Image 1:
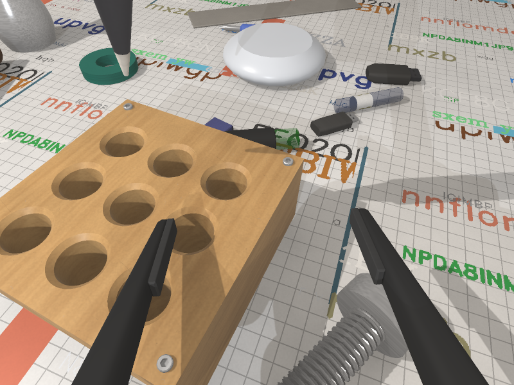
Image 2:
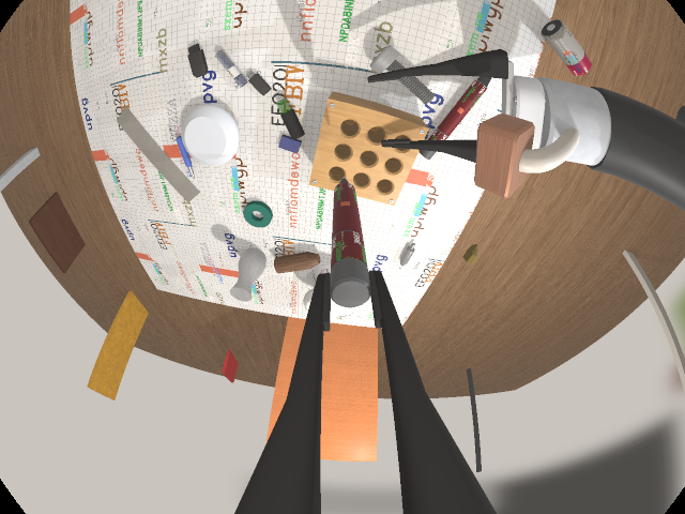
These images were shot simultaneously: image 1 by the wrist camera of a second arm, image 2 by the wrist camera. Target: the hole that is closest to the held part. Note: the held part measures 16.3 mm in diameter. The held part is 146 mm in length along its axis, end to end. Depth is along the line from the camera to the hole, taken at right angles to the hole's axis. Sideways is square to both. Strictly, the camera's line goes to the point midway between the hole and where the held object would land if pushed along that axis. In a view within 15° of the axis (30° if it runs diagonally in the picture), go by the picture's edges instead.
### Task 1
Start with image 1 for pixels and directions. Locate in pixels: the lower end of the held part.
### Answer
[126, 74]
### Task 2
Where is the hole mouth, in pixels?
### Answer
[172, 159]
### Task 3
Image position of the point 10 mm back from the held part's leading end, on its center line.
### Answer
[121, 47]
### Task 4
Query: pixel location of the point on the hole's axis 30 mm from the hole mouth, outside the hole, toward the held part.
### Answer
[156, 100]
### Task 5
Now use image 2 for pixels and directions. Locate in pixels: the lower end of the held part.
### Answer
[343, 177]
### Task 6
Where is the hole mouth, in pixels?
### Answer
[342, 152]
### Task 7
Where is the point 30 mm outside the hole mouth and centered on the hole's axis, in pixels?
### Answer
[340, 165]
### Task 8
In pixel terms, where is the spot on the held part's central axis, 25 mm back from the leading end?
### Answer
[344, 187]
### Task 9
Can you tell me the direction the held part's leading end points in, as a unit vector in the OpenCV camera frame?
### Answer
[-0.02, -0.57, 0.82]
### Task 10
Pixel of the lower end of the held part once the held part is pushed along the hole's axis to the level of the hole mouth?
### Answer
[346, 158]
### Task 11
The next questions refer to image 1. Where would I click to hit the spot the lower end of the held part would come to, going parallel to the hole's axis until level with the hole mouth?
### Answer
[155, 163]
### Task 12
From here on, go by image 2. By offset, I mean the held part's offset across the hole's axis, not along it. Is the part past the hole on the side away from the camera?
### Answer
Yes
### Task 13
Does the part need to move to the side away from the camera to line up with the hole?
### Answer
No
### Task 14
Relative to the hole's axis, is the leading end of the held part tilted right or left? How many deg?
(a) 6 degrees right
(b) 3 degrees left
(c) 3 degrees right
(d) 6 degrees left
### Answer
b
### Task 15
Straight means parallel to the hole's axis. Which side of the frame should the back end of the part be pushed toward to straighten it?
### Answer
Left
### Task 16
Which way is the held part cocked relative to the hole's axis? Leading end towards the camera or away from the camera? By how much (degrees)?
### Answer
12 degrees away
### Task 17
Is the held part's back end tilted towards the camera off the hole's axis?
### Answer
Yes
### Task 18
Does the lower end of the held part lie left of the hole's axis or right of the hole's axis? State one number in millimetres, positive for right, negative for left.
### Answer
4.5
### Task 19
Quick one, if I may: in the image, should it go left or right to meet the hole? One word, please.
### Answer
left
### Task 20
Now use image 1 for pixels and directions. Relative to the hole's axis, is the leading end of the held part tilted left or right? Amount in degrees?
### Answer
7 degrees left
